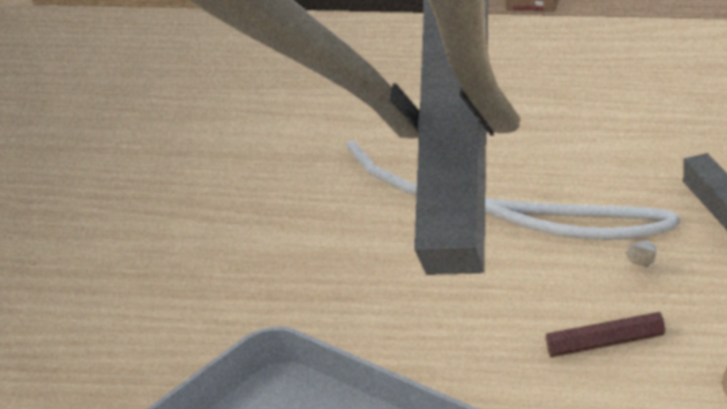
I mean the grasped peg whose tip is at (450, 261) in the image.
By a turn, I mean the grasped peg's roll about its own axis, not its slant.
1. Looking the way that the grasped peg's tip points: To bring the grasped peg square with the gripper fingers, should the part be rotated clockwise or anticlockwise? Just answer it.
clockwise
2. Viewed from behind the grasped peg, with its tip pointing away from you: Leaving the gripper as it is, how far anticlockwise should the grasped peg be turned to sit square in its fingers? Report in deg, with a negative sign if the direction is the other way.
-15
